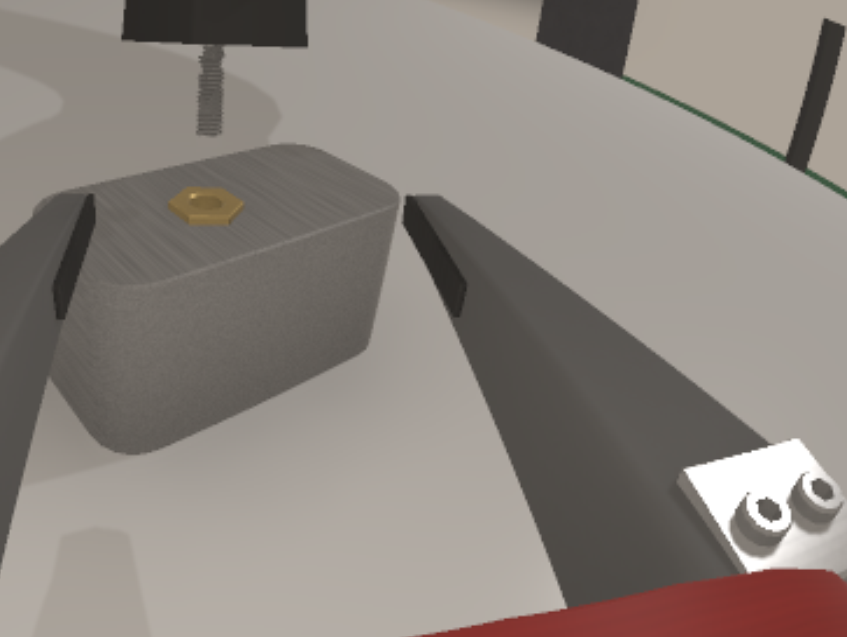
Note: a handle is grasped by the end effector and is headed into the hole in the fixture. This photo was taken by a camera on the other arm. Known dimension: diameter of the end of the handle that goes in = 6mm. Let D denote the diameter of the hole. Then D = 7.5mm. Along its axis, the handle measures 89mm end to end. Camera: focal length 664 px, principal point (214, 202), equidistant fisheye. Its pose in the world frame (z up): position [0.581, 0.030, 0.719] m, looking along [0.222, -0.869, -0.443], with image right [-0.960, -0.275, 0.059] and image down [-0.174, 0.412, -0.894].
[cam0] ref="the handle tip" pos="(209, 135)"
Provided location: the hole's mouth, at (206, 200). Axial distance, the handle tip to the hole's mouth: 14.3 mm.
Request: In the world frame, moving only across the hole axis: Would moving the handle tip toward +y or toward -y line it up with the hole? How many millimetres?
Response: +y, 3 mm

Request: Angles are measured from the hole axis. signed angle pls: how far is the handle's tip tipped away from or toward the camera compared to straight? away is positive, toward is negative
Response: -12°

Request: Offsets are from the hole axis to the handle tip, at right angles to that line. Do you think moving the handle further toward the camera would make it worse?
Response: No

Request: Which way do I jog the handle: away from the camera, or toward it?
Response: toward

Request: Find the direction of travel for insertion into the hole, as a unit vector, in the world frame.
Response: [0.00, 0.00, -1.00]

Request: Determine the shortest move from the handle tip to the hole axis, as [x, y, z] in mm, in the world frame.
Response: [-1.1, 3.0, 0.0]

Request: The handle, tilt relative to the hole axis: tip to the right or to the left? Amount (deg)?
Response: Right, 1°

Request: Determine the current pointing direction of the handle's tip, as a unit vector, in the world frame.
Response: [-0.08, 0.19, -0.98]
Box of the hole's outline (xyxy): [189, 193, 223, 208]
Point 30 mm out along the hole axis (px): (214, 69)
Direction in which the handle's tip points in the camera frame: [-0.04, 0.97, 0.25]
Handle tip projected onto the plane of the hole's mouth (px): (205, 194)
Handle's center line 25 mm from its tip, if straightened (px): (216, 22)
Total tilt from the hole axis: 12°
